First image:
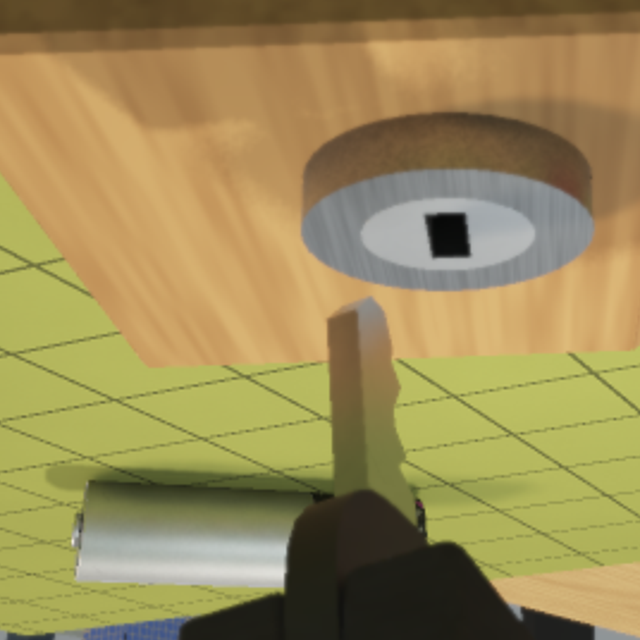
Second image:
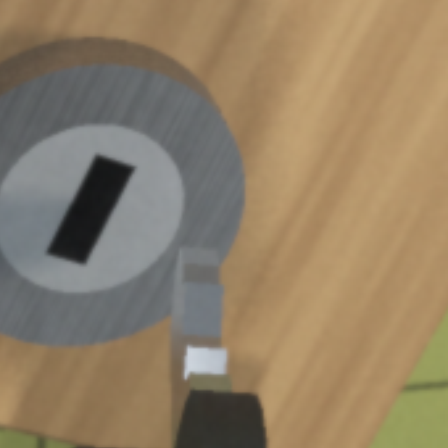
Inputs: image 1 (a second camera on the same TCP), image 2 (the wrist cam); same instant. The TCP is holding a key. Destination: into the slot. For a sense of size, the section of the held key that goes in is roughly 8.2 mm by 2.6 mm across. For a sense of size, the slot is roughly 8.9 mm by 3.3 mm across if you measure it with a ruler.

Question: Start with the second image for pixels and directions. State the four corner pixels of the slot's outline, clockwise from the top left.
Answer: [96, 153], [136, 166], [84, 265], [44, 253]

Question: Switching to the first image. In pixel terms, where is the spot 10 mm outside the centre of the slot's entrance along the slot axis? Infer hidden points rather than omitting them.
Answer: [448, 351]

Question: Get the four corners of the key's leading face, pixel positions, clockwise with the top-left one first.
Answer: [341, 306], [371, 295], [384, 311], [355, 321]

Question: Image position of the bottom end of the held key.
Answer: [363, 308]

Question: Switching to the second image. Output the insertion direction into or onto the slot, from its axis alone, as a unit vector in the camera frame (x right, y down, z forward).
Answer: [-0.31, -0.36, 0.88]

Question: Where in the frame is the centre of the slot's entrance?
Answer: [90, 210]

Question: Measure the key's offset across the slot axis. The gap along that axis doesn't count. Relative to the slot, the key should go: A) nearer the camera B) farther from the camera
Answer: A

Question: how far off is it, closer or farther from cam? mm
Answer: farther, 4.0 mm

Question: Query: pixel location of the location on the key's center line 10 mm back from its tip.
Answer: [198, 359]

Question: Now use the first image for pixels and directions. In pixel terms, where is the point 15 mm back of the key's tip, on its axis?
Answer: [374, 475]

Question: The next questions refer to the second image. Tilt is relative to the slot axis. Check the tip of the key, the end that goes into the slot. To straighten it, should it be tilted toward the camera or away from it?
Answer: Away from it

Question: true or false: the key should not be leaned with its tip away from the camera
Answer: false

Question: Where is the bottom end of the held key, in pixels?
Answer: [195, 260]

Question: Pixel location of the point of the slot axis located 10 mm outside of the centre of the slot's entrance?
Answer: [114, 281]

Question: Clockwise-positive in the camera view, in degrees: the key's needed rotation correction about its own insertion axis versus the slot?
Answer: 19.3°

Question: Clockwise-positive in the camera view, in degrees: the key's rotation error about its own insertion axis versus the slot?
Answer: -19.3°

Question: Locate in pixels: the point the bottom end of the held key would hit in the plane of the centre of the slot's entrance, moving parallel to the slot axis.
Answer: [179, 222]

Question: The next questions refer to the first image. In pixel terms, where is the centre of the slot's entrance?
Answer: [448, 235]

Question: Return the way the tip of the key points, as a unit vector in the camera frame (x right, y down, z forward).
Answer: [-0.13, -0.73, 0.67]

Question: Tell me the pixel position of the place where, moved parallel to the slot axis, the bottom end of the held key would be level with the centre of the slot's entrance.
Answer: [364, 244]

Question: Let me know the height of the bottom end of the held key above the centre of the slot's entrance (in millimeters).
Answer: 5.6

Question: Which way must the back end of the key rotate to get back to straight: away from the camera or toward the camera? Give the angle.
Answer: Away from the camera, 14.0°
